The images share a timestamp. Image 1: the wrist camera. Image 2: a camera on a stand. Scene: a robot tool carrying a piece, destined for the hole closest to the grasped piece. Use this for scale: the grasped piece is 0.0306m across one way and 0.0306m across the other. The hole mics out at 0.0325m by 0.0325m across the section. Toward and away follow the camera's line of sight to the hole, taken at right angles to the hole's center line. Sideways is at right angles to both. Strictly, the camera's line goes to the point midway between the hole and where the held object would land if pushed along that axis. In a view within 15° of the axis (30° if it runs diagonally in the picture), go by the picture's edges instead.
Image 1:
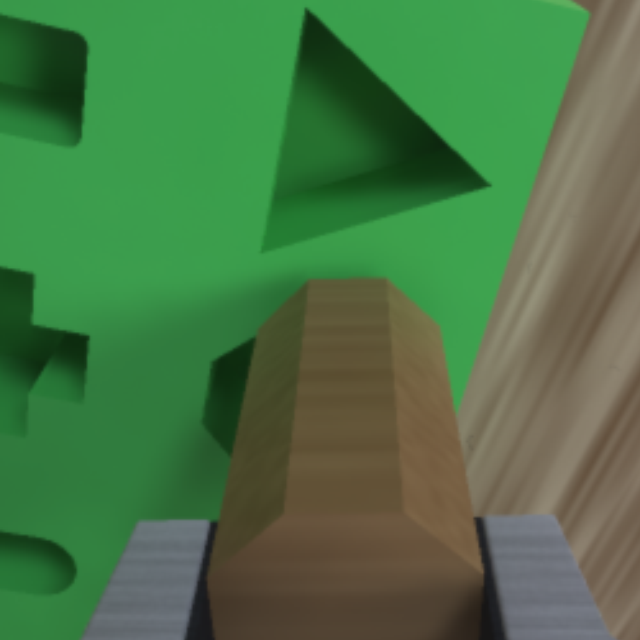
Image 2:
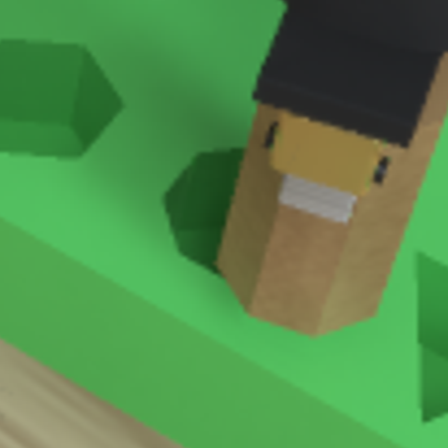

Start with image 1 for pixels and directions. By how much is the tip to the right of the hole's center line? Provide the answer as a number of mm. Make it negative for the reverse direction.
9.1
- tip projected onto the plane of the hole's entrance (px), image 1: [349, 349]
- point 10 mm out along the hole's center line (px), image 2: [261, 184]
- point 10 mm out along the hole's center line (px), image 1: [291, 440]
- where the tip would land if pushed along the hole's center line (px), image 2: [300, 276]
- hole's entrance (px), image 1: [294, 409]
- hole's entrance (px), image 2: [252, 215]
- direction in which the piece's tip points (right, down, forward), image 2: [0.04, 0.56, 0.83]
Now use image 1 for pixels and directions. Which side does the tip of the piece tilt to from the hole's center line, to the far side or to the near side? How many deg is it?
0°
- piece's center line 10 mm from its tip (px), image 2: [313, 233]
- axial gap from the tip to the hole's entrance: 3.8 mm
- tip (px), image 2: [304, 264]
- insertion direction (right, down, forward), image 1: [-0.01, -0.49, 0.87]
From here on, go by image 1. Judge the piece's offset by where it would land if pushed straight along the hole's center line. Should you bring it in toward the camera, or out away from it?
Out away from it
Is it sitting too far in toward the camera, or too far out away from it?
Too far in toward the camera
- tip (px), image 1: [349, 359]
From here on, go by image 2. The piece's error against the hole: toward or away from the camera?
Toward
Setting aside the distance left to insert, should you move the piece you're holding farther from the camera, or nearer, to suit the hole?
Farther
